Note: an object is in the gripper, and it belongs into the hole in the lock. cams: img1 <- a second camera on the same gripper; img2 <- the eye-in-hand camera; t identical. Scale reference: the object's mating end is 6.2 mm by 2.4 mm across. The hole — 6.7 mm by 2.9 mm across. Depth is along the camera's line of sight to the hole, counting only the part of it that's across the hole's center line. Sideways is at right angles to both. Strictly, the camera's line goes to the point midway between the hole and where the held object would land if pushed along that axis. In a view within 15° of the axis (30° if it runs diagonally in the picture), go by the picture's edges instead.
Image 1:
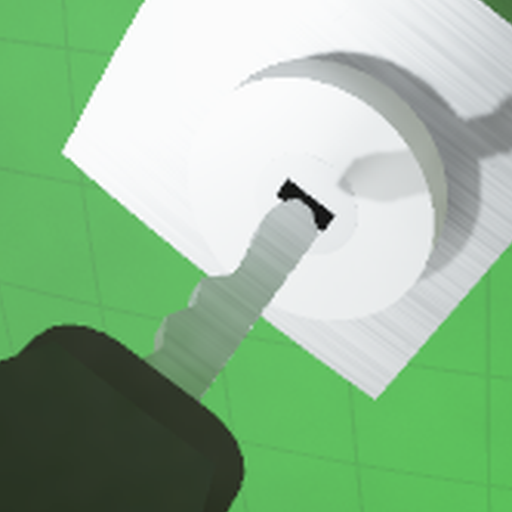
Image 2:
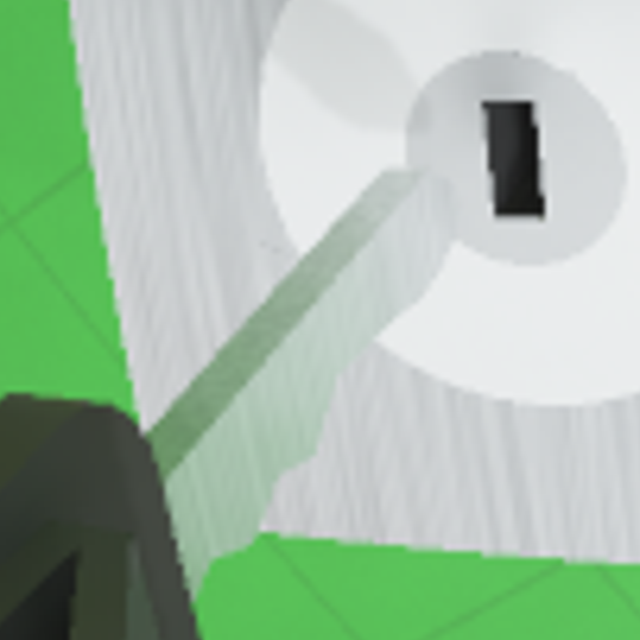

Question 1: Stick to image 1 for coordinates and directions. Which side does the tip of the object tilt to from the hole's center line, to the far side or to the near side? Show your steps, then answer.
Tip at (298, 212)
30 mm back along its center line: (176, 364)
If it were straight, that would be at (171, 373)
The difference has a component of 9.8 px to the near side
At about 8.48 px/mm, that's 9.8 / 8.48 = 1.2 mm
Its back end leans asin(1.2 / 30) = 2° that way, so its tip points to the far side
Answer: far side
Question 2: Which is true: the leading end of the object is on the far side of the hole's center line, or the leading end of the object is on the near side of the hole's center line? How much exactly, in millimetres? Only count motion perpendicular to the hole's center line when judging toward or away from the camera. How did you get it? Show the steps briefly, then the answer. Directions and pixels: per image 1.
Image 1: tip at (298, 212), hole at (305, 205)
Image 2: tip at (436, 202), hole at (514, 160)
Let g be the gap along the axis, d the offset away from image 1's camera, and s the offset to the right in image 1
s ≈ -0.1 mm
In image 1 it looks 1.0 mm out along the axis: 0.56 g + 0.83 d = 1.0
In image 2 it looks 4.1 mm out along the axis: 0.48 g - 0.5 d - 0.72 s = 4.1
Solving: g = 5.7 mm, d = -2.6 mm
Answer: 2.6 mm to the near side
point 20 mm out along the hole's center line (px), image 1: (232, 297)
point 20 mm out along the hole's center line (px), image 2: (393, 335)
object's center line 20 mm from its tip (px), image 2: (281, 391)
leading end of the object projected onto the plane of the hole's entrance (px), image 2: (468, 158)
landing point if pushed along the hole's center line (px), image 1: (316, 189)
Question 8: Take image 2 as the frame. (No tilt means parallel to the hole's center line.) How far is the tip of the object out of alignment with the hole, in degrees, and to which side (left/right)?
2 degrees, right
